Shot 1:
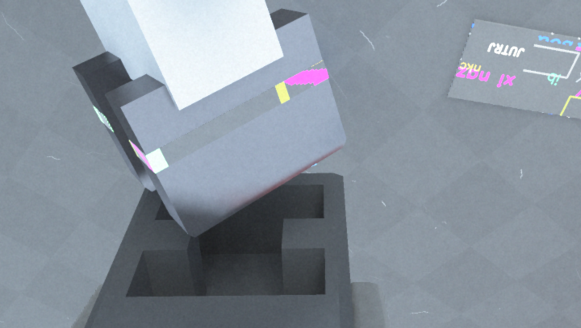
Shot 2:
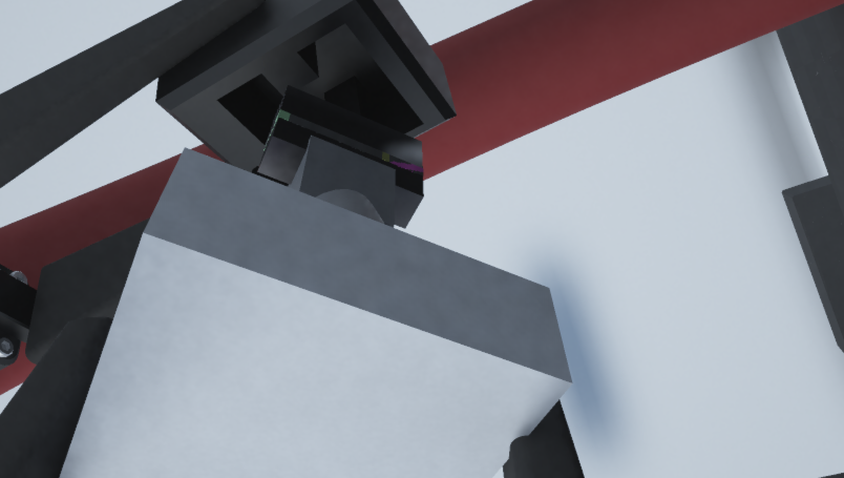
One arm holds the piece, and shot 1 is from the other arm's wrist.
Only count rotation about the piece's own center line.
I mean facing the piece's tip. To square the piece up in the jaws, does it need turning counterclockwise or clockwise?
clockwise
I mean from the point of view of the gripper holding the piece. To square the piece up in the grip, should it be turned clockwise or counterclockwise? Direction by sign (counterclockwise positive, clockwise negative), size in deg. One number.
26
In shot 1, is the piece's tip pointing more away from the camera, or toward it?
away
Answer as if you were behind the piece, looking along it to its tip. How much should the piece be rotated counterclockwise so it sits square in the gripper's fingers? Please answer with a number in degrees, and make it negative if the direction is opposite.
26
